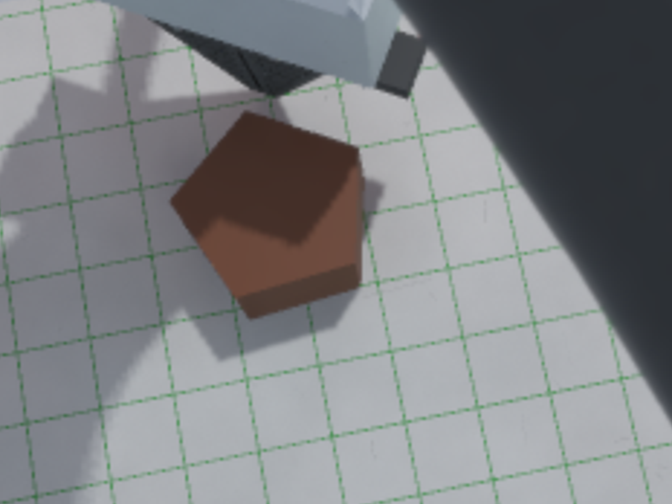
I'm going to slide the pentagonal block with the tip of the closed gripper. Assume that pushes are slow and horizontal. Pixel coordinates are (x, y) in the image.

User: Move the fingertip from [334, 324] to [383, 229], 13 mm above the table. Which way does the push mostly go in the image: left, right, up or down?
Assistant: up

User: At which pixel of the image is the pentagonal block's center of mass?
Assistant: [278, 217]

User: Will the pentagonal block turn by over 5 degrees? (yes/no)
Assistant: yes
